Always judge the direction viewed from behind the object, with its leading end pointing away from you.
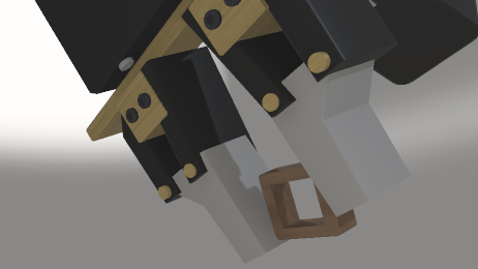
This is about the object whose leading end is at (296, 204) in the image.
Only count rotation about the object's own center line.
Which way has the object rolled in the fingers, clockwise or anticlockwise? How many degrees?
19.7° anticlockwise
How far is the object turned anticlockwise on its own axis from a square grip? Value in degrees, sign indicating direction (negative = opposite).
19.7
